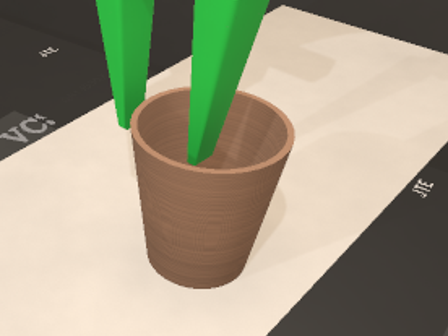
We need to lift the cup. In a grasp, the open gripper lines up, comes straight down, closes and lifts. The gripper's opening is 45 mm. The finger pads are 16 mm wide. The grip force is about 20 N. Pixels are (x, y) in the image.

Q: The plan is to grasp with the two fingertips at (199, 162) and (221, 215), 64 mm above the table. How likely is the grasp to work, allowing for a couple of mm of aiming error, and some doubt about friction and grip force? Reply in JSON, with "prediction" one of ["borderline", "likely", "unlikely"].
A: {"prediction": "borderline"}
